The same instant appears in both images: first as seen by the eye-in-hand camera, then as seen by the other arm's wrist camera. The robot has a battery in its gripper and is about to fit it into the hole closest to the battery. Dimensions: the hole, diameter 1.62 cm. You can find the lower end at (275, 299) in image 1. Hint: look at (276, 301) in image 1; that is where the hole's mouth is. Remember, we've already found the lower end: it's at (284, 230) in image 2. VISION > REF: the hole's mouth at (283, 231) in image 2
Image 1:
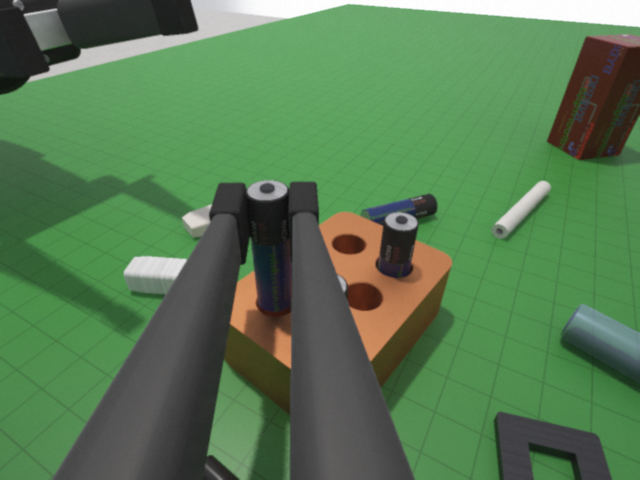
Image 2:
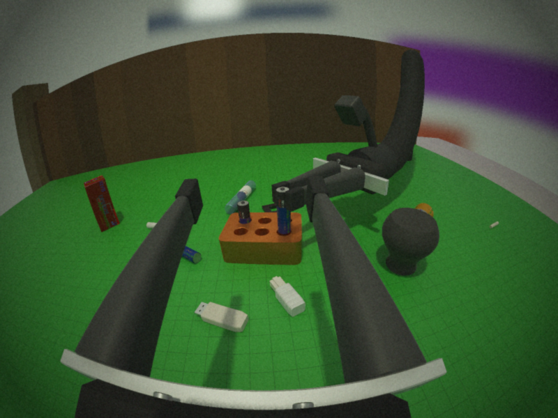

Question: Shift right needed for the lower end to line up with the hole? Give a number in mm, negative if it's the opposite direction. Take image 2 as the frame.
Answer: -1
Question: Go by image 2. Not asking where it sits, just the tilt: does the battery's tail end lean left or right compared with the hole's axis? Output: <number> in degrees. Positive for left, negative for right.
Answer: 0
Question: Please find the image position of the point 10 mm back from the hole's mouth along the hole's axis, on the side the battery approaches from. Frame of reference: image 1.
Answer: (275, 282)
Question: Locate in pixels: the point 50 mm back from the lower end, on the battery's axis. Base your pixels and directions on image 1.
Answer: (267, 189)
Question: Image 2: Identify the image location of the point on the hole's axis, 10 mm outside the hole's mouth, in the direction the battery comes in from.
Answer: (283, 224)
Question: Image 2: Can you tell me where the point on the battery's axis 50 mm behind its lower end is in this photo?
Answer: (282, 189)
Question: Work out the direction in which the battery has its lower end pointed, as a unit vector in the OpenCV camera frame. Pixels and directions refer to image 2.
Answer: [0.05, 0.88, 0.47]
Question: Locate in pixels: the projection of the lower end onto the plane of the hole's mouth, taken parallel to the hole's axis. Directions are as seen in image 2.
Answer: (284, 231)
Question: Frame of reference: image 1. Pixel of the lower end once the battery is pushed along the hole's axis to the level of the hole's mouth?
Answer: (275, 301)
